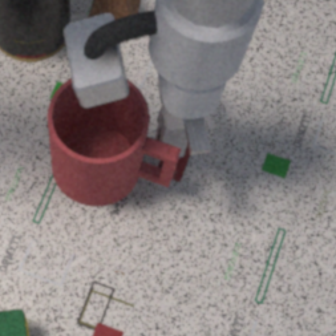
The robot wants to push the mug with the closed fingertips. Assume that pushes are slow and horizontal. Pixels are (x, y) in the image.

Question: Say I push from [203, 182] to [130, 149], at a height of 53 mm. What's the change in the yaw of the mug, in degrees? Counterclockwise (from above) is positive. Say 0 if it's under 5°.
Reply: 0
